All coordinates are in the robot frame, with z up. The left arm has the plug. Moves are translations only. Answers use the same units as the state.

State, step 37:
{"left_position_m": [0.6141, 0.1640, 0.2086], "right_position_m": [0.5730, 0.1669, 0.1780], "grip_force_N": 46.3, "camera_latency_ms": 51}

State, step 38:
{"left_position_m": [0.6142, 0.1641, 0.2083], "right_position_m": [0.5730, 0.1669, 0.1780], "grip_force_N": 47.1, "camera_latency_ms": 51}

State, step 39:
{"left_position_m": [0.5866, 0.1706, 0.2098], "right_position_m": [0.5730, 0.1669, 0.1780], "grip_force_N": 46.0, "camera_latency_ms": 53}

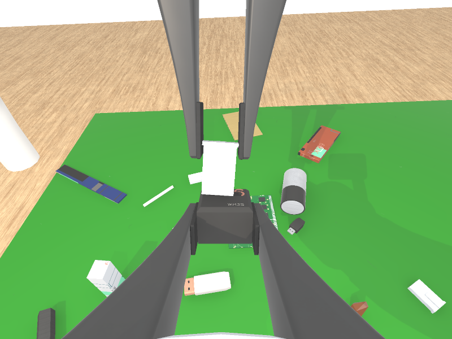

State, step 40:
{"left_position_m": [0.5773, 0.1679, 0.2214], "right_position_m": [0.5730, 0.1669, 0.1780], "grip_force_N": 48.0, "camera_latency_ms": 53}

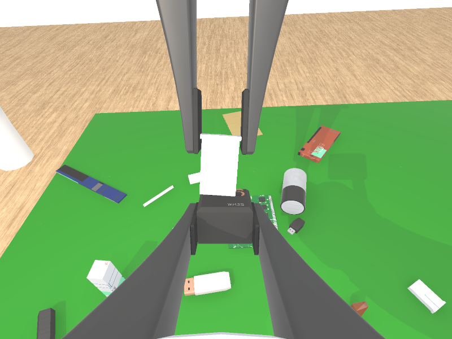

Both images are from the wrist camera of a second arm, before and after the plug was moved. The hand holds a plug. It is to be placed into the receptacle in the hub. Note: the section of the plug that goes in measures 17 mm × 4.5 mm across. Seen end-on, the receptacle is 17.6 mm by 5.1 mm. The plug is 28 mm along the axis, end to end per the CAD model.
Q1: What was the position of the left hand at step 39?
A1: [0.5866, 0.1706, 0.2098]
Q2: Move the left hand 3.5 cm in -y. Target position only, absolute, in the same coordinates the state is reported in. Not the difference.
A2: [0.5773, 0.1329, 0.2214]
